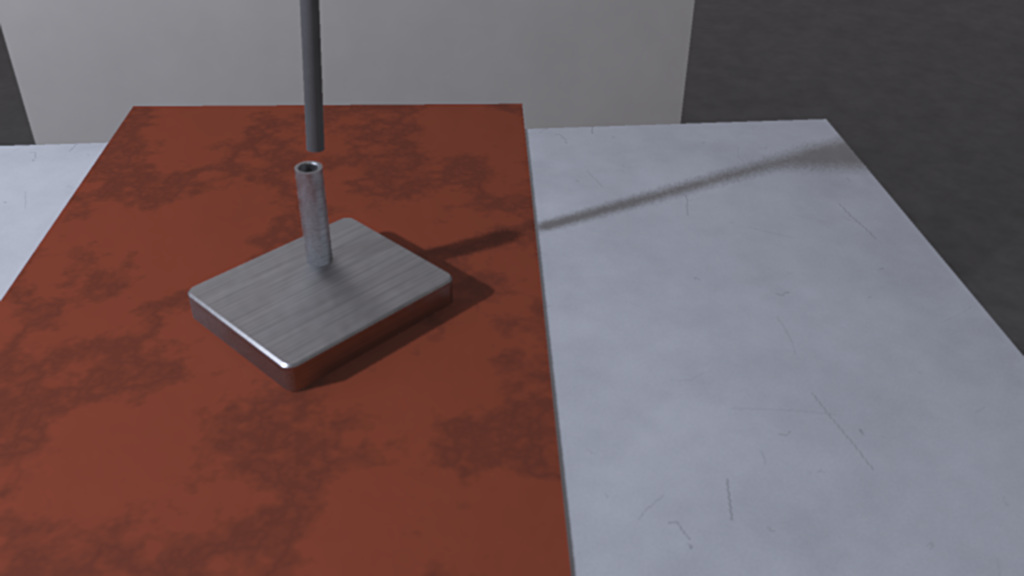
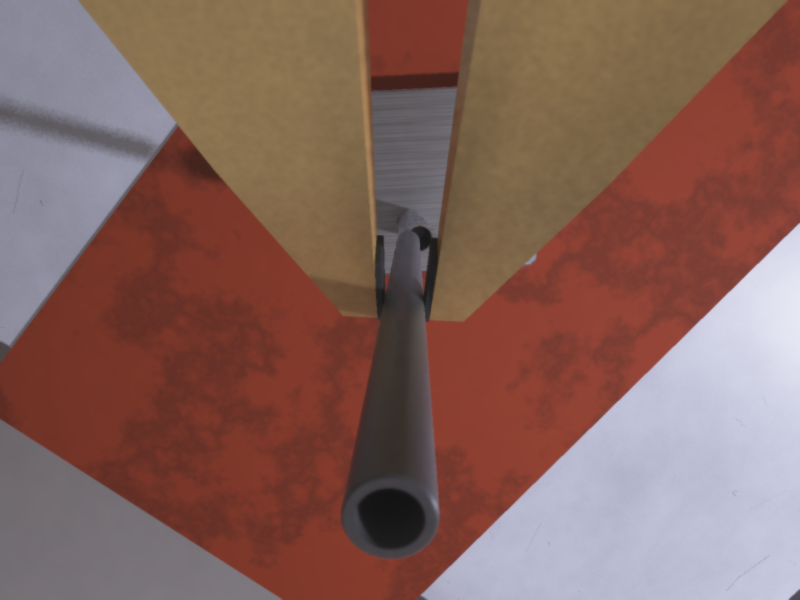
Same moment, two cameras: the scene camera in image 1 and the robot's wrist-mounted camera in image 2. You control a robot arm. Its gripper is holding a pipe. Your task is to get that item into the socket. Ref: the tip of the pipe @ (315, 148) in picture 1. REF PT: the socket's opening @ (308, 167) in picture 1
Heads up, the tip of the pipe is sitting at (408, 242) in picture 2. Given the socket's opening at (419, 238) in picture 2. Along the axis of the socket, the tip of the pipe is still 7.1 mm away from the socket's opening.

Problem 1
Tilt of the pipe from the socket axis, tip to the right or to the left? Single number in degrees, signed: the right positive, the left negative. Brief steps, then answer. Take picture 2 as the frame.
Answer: Tip at (408, 242)
50 mm back along its center line: (406, 274)
If it were straight, that would be at (422, 273)
The difference has a component of 16.9 px to the left
At about 4.22 px/mm, that's 16.9 / 4.22 = 4.0 mm
Its tail end leans asin(4.0 / 50) = 5° that way, so its tip points to the right
So: +5
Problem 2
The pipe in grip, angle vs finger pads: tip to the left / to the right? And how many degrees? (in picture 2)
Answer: 0°
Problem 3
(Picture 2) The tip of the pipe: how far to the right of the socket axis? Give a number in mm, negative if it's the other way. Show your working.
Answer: Tip at (408, 242), socket at (419, 238)
Gap along the axis ≈ 7.1 mm
Pushed straight in, it lands at (406, 239)
Its miss has a component of 13.2 px to the left
Scale that way ≈ 2.93 px/mm
Offset = 13.2 / 2.93 = 4.5 mm
So: -4.5
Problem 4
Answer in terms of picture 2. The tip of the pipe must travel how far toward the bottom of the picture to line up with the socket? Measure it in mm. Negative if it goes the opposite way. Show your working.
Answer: Tip at (408, 242), socket at (419, 238)
Gap along the axis ≈ 7.1 mm
Pushed straight in, it lands at (406, 239)
Its miss has a component of 0.3 px toward the bottom of the picture
Scale that way ≈ 2.93 px/mm
Offset = 0.3 / 2.93 = 0.1 mm
So: -0.1
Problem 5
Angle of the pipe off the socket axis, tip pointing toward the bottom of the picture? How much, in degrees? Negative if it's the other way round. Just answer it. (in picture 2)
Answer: 0
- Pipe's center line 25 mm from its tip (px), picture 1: (313, 91)
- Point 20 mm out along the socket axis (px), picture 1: (303, 123)
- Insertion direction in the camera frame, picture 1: [-0.01, 0.82, 0.57]
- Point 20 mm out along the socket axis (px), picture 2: (425, 247)
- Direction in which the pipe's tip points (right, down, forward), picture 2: [0.02, -0.26, 0.97]
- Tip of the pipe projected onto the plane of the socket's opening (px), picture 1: (317, 163)
